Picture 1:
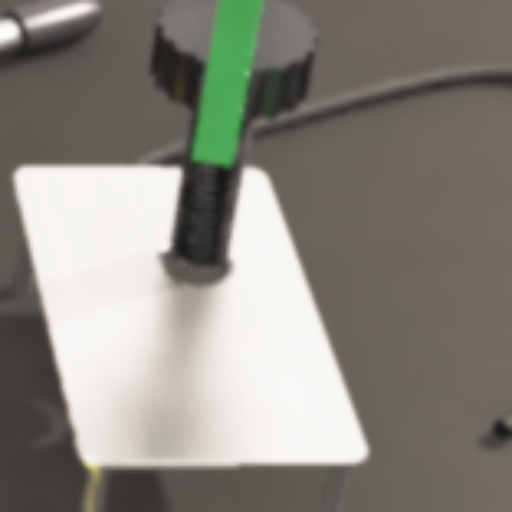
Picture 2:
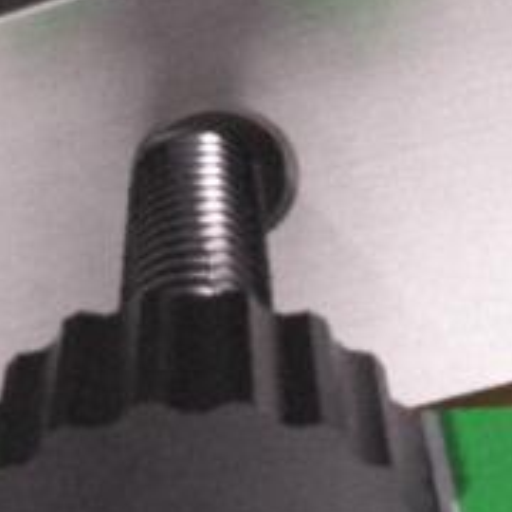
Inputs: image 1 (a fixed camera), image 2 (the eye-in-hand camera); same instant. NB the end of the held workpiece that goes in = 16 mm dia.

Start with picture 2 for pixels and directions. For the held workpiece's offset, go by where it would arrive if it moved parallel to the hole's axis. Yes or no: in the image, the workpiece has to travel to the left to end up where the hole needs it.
No
